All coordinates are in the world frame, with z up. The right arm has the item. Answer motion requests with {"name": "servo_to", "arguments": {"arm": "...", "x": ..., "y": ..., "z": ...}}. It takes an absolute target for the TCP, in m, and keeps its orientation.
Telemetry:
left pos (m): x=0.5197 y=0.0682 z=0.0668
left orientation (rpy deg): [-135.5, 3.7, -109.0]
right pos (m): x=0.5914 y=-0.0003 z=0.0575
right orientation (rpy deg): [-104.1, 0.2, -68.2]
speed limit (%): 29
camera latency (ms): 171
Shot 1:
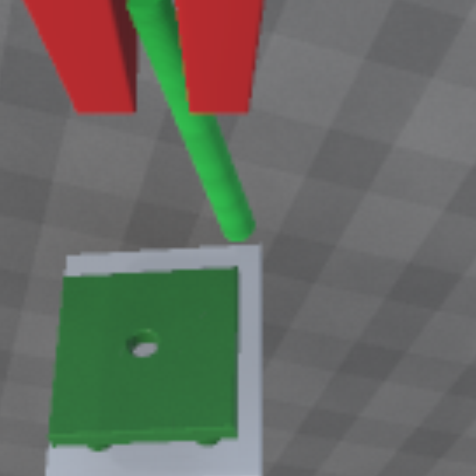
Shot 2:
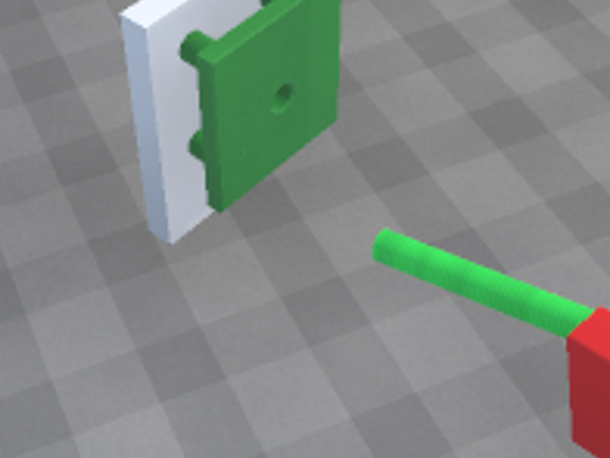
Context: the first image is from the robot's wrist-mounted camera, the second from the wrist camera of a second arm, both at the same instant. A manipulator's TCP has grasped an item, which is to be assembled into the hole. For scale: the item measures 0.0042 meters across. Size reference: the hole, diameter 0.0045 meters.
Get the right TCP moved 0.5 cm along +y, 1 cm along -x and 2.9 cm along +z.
{"name": "servo_to", "arguments": {"arm": "right", "x": 0.5814, "y": 0.0047, "z": 0.0865}}

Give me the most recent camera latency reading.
171 ms
